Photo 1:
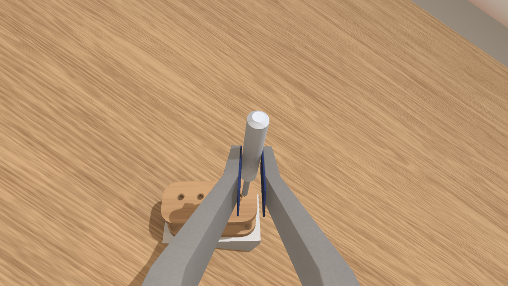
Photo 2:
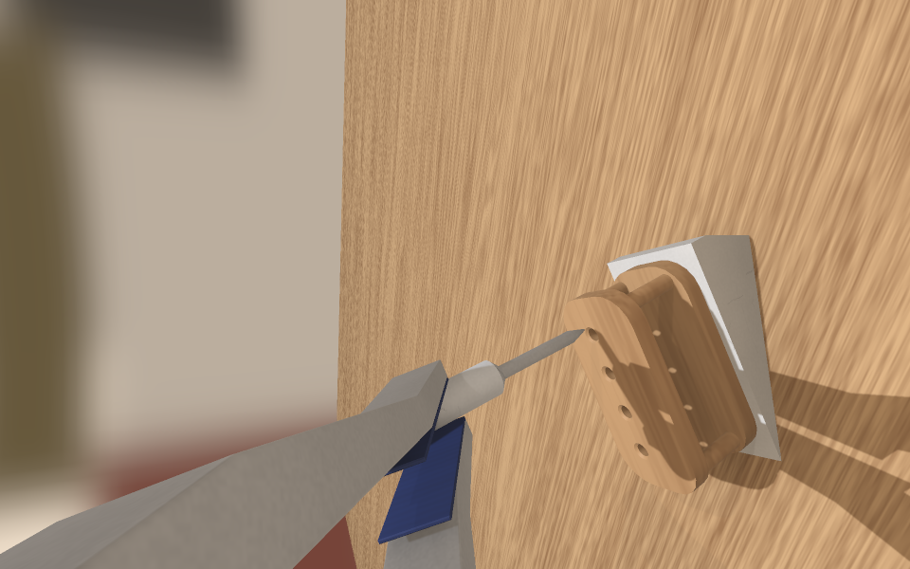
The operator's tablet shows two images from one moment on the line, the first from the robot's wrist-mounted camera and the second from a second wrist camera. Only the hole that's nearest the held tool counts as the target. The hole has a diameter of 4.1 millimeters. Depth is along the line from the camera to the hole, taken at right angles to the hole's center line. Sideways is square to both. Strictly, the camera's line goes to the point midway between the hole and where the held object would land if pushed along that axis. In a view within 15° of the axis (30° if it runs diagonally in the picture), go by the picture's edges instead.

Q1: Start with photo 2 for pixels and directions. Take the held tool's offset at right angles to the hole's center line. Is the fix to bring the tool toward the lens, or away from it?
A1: Away from the lens, 3.2 mm.
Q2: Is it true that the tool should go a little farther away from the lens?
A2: Yes
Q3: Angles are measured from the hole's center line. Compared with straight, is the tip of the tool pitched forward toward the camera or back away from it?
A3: The tip is pitched back away from the camera.
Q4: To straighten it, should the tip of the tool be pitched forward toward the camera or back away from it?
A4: The tip should be pitched forward toward the camera.
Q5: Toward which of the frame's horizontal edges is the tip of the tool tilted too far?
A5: Toward the bottom edge
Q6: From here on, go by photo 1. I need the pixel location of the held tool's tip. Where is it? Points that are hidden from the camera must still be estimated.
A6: [244, 196]
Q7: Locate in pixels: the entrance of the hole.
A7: [238, 195]
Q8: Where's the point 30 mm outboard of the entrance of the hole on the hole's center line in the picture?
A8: [238, 172]
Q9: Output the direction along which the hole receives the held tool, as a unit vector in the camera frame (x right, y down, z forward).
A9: [-0.04, 0.58, 0.81]
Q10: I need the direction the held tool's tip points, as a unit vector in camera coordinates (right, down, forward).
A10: [-0.09, 0.52, 0.85]
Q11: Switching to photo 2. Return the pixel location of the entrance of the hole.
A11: [591, 335]
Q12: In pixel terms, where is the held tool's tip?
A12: [584, 329]
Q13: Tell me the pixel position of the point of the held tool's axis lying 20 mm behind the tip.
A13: [532, 356]
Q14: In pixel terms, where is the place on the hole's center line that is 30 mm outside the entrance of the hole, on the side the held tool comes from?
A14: [512, 382]
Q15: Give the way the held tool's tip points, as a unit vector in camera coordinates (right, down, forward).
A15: [0.83, -0.32, 0.46]
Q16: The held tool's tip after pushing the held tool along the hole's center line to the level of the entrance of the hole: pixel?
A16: [592, 324]
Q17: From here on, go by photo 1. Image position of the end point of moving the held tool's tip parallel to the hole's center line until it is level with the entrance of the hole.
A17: [244, 198]
